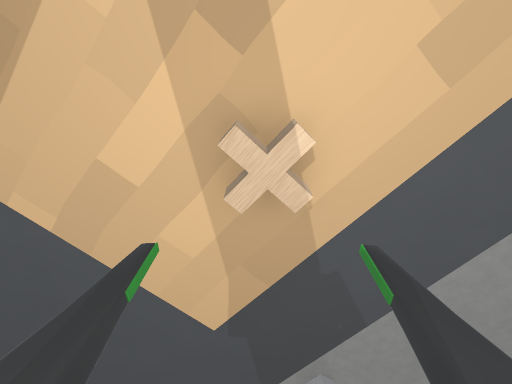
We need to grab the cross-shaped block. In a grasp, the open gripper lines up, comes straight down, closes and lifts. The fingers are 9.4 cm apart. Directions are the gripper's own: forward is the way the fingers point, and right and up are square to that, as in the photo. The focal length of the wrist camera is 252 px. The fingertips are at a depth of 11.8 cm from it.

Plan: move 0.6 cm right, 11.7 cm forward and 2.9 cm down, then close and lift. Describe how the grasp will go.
It slips out as the fingers close.
